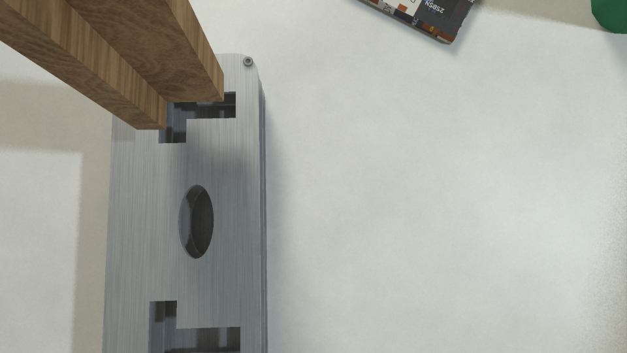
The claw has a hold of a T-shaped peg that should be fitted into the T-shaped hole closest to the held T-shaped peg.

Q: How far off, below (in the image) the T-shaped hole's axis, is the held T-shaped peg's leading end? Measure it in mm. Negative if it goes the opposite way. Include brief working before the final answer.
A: Lower end at (181, 88), T-shaped hole at (197, 105)
Gap along the axis ≈ 29.7 mm
Pushed straight in, it lands at (197, 107)
Its miss has a component of 2.1 px down in the image
Scale that way ≈ 1.73 px/mm
Offset = 2.1 / 1.73 = 1.2 mm
Answer: 1.2
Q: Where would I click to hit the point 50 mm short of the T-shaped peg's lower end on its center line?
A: (140, 37)
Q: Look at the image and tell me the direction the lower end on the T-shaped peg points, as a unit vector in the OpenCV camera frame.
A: [-0.03, 0.15, 0.99]
